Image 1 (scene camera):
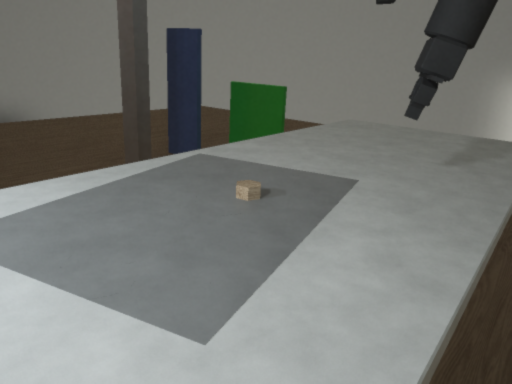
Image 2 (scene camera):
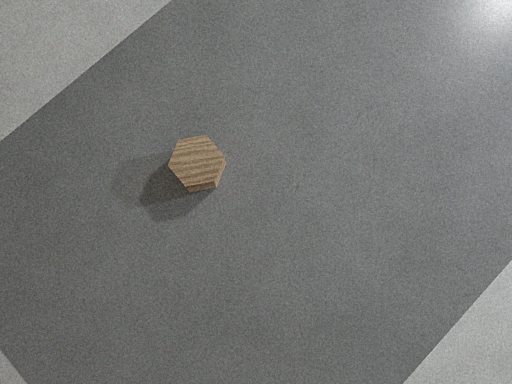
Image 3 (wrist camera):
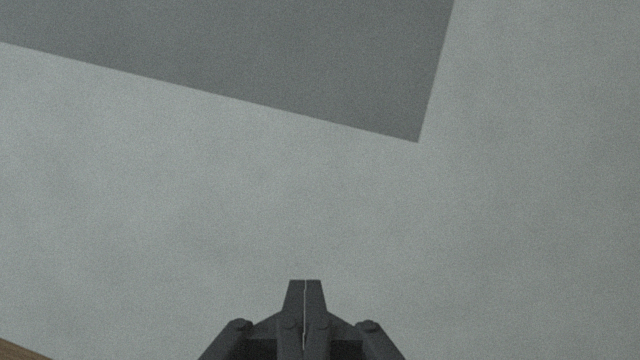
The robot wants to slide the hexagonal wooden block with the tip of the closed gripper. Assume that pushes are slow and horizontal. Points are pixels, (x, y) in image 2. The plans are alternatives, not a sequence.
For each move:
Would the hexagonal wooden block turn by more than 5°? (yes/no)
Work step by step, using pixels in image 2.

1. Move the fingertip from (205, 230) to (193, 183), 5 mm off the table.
Center of mass: (197, 164)
Looking along the push, its line passes 7 mm left of the center of mass.
Pushing on the left turns it clockwise.
Answer: yes

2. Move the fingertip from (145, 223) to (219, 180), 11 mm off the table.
Center of mass: (197, 164)
Looking along the push, its line passes 20 mm right of the center of mass.
Pushing on the right turns it counterclockwise.
Answer: yes

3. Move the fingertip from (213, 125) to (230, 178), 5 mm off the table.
Center of mass: (197, 164)
Looking along the push, its line passes 21 mm left of the center of mass.
Pushing on the left turns it clockwise.
Answer: yes

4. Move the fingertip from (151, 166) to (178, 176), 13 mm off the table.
Center of mass: (197, 164)
Looking along the push, its line passes 15 mm right of the center of mass.
Pushing on the right turns it counterclockwise.
Answer: yes

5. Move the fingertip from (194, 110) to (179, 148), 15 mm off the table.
Center of mass: (197, 164)
Looking along the push, its line passes 16 mm right of the center of mass.
Pushing on the right turns it counterclockwise.
Answer: yes
